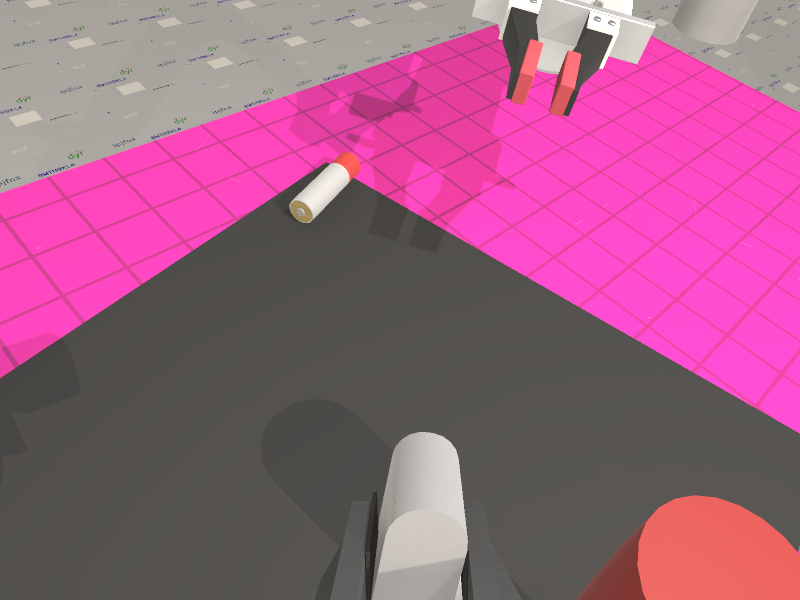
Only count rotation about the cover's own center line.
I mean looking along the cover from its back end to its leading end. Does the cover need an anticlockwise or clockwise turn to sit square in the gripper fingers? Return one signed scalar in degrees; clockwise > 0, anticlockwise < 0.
-12
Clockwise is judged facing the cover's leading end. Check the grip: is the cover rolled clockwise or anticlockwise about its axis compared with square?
anticlockwise
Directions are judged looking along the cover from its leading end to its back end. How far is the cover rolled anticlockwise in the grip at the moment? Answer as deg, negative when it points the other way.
12
